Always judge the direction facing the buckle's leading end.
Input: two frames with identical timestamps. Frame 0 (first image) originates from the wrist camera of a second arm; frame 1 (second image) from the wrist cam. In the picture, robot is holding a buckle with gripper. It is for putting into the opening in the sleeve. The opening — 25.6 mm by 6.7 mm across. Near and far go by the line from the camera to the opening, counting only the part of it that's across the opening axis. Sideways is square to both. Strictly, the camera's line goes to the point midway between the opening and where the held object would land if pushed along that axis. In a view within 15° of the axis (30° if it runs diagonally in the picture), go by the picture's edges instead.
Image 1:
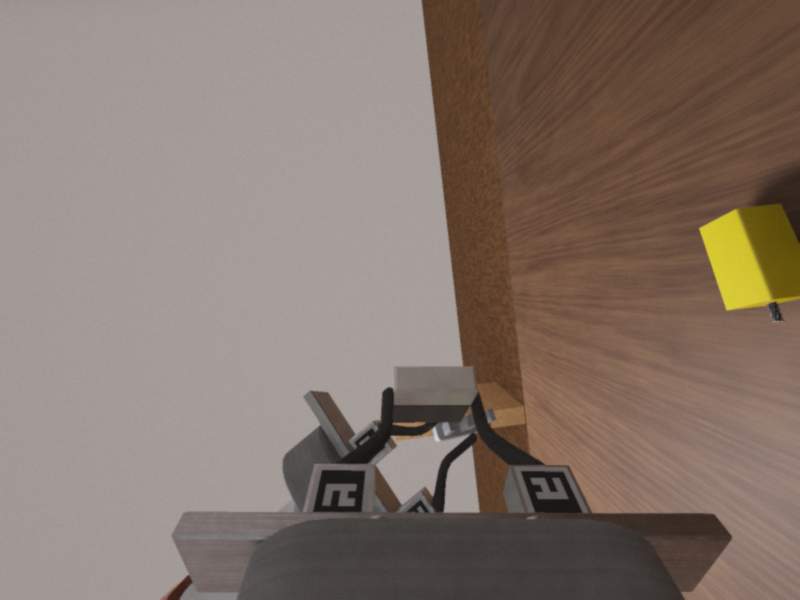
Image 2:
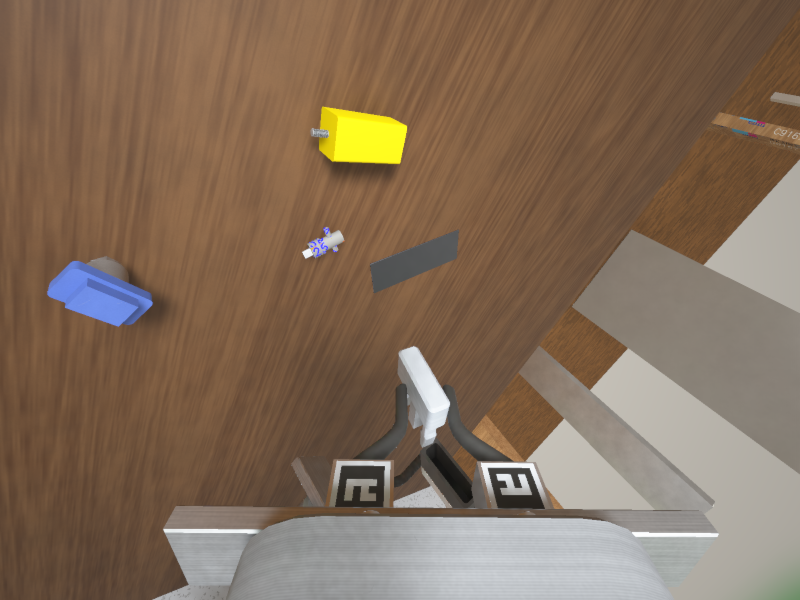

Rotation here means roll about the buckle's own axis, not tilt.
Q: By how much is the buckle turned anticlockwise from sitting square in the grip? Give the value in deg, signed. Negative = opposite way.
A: -24
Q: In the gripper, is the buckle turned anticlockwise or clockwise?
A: clockwise
